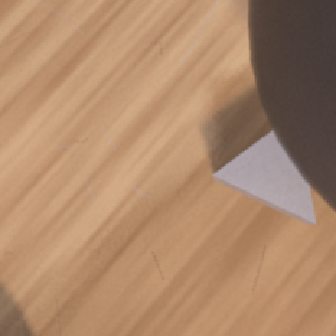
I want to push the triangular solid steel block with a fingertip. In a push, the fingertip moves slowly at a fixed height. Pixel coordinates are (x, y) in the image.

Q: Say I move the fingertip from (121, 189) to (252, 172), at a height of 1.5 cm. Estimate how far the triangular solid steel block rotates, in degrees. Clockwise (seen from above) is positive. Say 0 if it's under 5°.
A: 0
